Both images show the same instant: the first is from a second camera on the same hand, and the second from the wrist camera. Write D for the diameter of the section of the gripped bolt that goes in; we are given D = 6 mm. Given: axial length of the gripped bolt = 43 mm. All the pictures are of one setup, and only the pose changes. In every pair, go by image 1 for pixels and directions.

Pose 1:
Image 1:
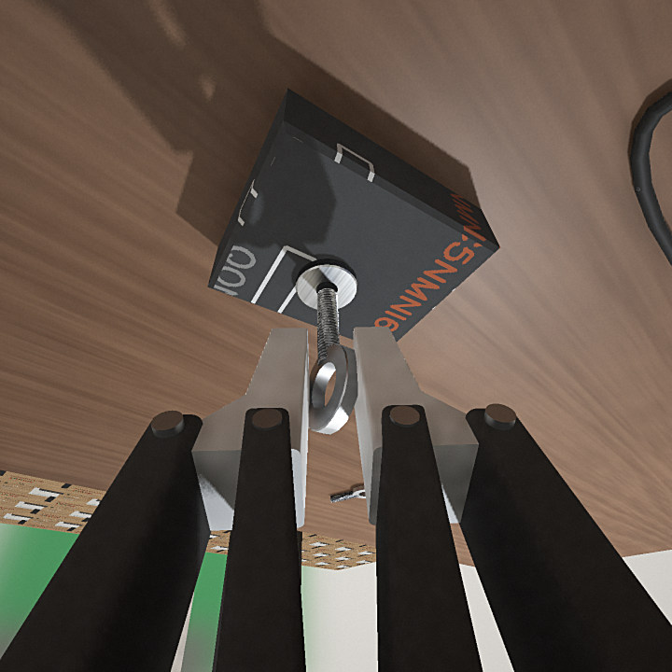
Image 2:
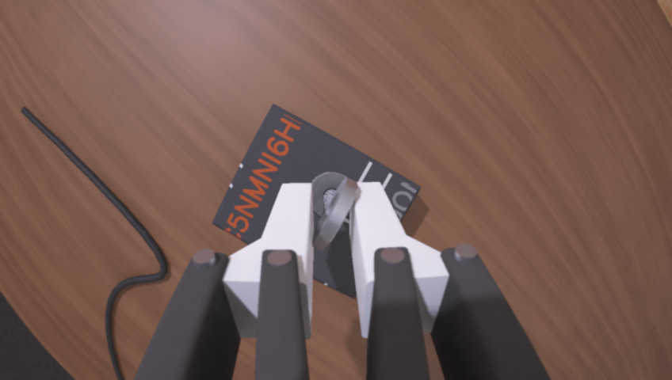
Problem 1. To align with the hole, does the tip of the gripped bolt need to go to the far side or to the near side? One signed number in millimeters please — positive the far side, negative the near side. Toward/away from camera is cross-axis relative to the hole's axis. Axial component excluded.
0.0
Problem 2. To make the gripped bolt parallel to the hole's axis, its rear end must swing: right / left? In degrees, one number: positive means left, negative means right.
0
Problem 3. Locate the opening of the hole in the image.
(326, 289)
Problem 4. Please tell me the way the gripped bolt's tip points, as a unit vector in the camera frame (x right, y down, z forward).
[-0.04, -0.76, 0.65]
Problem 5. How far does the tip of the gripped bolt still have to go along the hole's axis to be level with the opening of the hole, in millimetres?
2.3 mm

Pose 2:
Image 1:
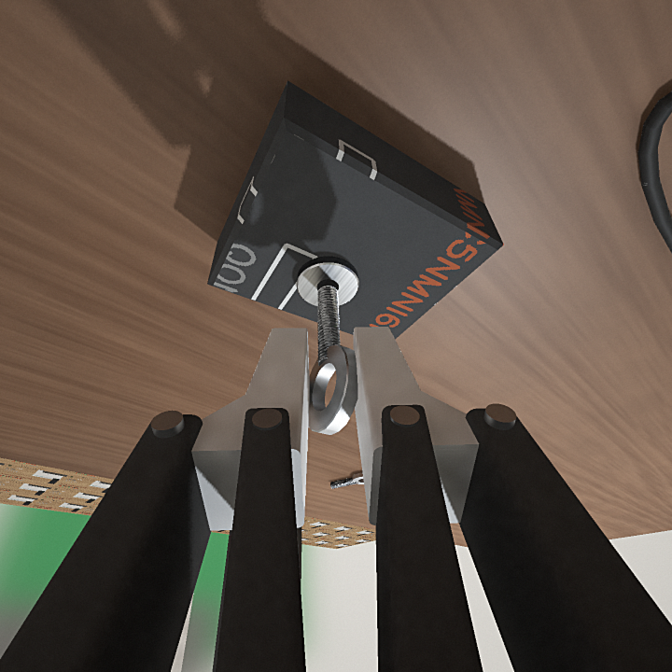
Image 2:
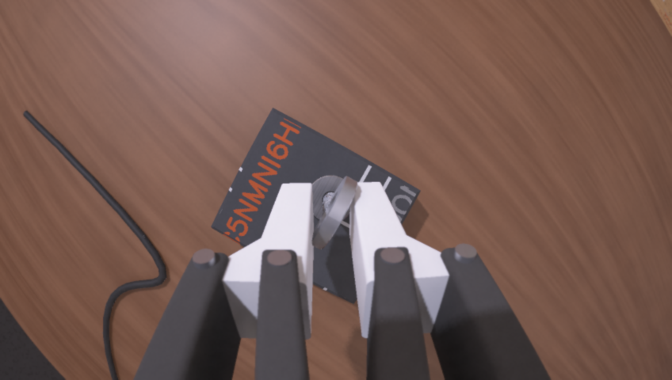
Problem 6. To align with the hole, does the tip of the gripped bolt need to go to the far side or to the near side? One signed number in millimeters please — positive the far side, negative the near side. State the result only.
0.0
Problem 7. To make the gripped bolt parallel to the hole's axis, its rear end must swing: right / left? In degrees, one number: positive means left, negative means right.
0
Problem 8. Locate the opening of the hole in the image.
(327, 287)
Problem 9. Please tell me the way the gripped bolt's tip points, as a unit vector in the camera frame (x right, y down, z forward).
[-0.03, -0.79, 0.61]
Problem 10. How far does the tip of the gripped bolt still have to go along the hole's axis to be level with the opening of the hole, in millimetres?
2.0 mm

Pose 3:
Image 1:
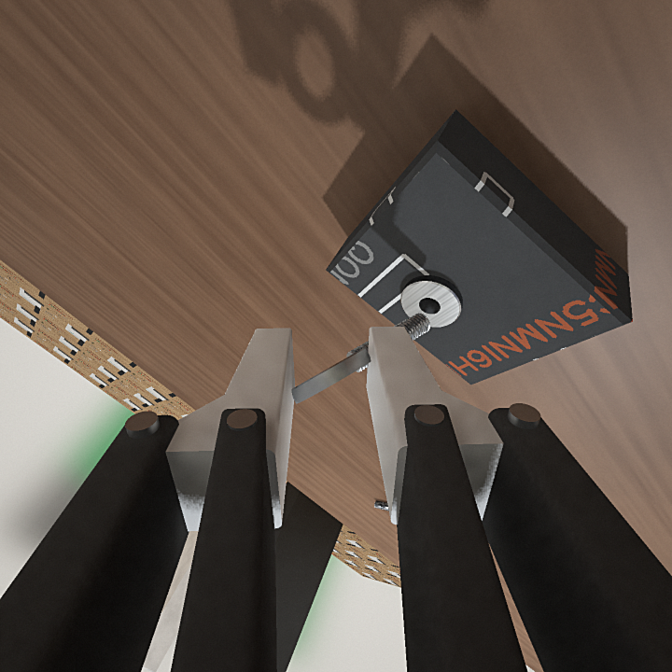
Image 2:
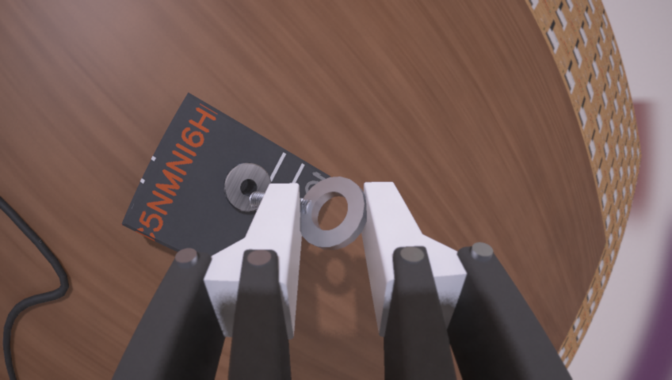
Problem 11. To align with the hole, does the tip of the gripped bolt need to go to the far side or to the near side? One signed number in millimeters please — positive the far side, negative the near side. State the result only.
3.3
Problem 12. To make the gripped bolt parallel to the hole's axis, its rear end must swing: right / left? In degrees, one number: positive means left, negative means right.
-30
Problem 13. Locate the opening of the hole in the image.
(429, 306)
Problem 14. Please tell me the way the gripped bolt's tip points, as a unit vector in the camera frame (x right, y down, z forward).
[0.80, -0.42, 0.43]
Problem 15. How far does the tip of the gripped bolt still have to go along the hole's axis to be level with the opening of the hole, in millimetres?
10.3 mm

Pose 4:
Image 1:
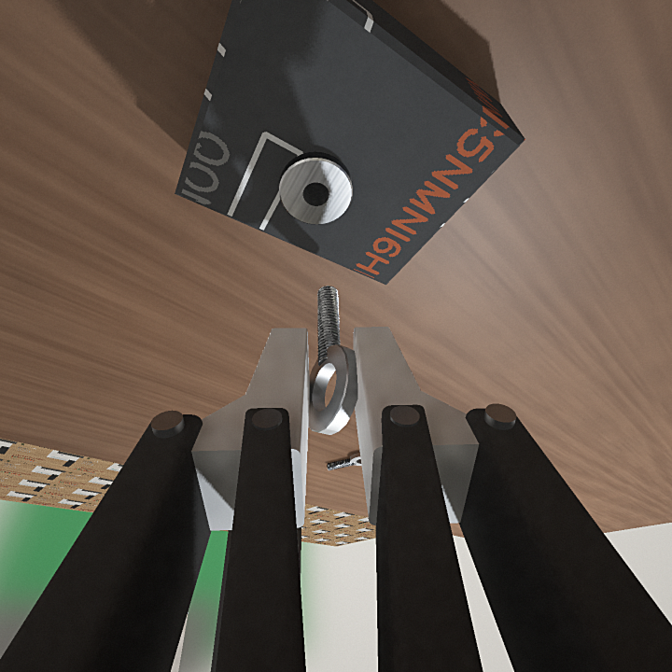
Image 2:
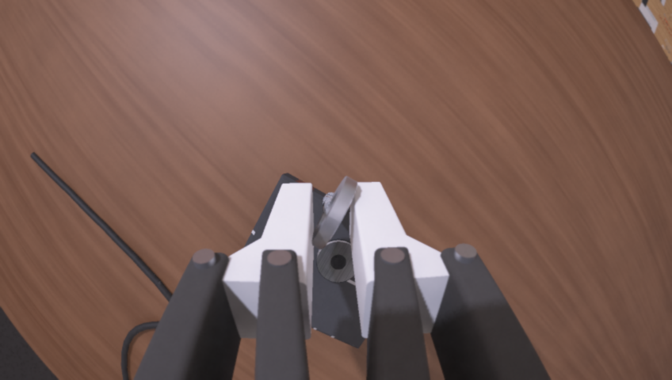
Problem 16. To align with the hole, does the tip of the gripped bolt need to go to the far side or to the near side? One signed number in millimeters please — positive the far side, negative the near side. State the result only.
-26.5
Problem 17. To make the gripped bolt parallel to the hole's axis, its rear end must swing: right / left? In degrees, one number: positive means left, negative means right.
0
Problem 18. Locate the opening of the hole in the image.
(316, 194)
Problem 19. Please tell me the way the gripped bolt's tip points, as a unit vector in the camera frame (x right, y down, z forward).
[-0.03, -0.79, 0.61]
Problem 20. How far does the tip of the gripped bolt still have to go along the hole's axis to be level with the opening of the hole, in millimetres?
8.0 mm

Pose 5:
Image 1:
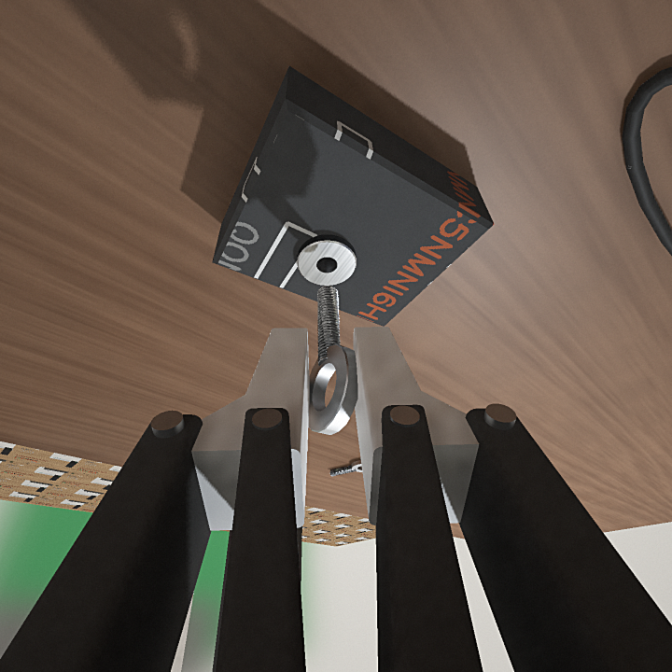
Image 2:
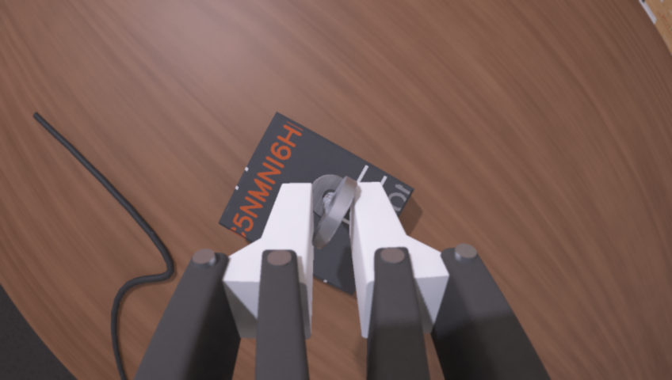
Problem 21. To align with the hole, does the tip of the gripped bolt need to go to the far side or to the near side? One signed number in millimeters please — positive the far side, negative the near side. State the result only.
0.0
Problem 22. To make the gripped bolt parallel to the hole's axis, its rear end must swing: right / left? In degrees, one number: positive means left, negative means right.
0
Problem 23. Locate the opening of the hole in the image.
(327, 265)
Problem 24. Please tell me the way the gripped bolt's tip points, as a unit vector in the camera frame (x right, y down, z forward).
[-0.03, -0.79, 0.61]
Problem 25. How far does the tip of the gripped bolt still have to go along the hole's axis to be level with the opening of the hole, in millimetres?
11.6 mm
